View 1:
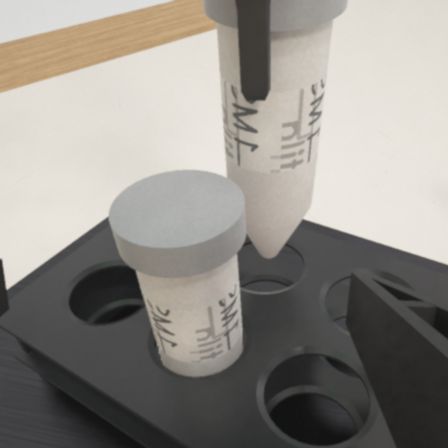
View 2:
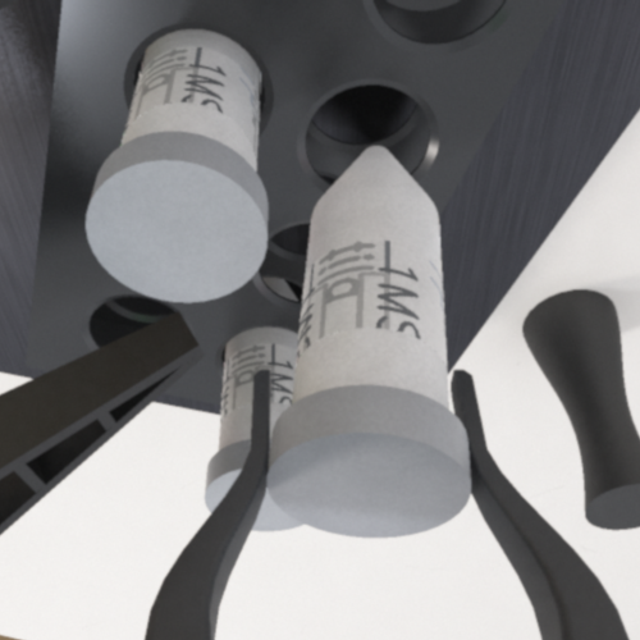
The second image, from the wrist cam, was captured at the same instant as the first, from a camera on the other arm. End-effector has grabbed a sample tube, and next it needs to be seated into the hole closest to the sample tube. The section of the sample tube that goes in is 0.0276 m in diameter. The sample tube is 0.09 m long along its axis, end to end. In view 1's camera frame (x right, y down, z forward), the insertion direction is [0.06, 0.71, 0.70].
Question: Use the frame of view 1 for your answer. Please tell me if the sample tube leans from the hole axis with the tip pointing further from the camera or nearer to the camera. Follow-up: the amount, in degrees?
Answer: further, 5°

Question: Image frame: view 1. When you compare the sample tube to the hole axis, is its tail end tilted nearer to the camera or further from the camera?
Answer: nearer

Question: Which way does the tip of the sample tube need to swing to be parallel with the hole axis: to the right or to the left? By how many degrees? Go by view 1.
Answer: right, 1°

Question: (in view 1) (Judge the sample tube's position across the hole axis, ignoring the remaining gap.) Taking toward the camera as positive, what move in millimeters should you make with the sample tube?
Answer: 2 mm

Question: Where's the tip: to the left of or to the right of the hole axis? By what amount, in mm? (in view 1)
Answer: right, 2 mm

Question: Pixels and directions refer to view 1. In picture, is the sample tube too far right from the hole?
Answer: Yes
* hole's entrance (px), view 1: (264, 262)
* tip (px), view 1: (268, 251)
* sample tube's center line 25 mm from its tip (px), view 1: (269, 197)
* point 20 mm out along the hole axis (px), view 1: (264, 218)
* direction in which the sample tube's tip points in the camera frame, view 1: [0.05, 0.65, 0.76]
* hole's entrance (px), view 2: (367, 145)
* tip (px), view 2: (376, 158)
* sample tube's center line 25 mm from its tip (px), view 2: (374, 227)
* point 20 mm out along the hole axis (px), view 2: (373, 195)
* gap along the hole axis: 4 mm
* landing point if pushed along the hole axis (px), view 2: (375, 149)
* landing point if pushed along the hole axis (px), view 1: (268, 259)

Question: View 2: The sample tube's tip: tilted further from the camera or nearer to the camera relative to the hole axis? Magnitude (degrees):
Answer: nearer, 1°

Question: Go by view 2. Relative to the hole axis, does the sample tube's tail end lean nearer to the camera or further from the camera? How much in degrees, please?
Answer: further, 1°
